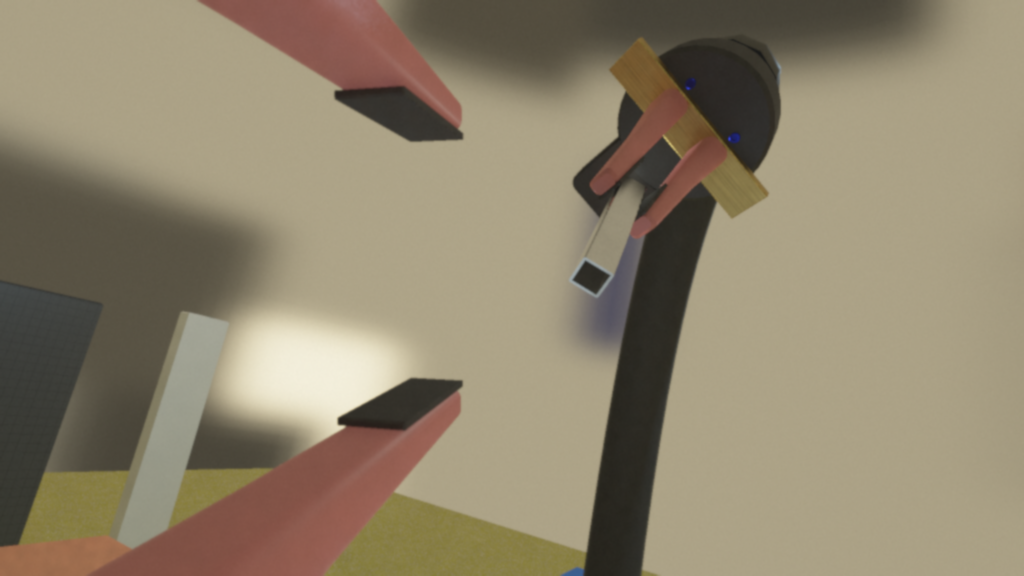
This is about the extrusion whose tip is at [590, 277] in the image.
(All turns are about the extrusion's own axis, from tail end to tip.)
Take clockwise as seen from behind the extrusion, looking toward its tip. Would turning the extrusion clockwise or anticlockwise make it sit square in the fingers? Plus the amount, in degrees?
anticlockwise, 17.3 degrees

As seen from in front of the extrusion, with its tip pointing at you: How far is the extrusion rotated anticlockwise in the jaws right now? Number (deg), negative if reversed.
17.3

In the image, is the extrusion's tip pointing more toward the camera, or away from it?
toward

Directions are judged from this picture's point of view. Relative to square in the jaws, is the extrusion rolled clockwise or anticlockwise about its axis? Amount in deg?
anticlockwise, 17.3 degrees
